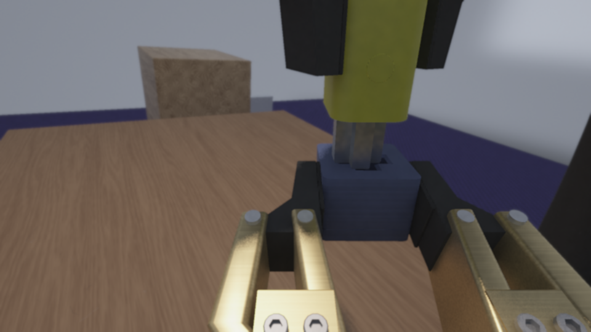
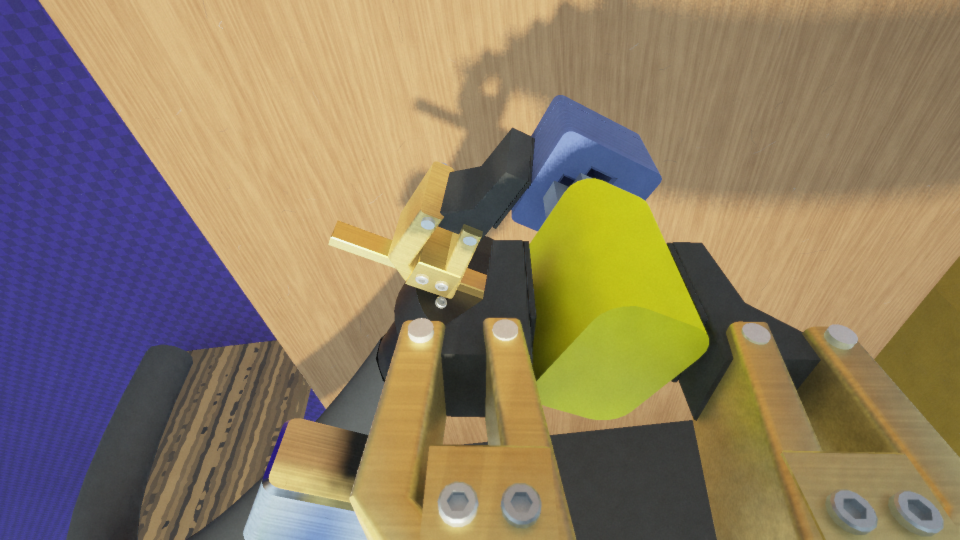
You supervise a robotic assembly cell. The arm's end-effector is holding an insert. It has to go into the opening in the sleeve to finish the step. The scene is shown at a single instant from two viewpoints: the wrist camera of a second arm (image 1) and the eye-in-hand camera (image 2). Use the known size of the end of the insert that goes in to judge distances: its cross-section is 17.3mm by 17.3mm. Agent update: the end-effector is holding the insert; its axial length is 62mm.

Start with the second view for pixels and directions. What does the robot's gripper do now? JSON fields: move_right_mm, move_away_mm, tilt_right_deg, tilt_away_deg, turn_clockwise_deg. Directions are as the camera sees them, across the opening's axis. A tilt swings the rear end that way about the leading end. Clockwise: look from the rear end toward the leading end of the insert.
{"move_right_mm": 3.0, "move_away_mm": 1.3, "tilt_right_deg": 0, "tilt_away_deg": 0, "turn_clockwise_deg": 1}
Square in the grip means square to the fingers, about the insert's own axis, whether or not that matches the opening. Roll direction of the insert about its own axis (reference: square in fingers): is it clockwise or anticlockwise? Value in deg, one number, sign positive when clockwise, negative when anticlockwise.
+24
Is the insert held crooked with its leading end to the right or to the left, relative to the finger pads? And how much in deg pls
0°
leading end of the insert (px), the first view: [355, 159]
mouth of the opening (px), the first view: [362, 158]
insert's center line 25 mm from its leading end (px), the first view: [362, 92]
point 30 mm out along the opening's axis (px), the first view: [371, 77]
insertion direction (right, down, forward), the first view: [0.00, 0.91, 0.42]
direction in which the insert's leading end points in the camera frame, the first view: [0.00, 0.91, 0.42]
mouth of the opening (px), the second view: [584, 199]
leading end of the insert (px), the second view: [573, 198]
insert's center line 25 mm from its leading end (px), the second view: [586, 252]
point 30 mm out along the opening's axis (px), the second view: [601, 265]
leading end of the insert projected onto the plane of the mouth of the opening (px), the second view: [573, 198]
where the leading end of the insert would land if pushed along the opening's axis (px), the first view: [355, 160]
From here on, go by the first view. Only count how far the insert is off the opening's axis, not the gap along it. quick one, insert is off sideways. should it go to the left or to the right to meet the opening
to the right
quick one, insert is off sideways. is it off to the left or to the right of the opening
to the left
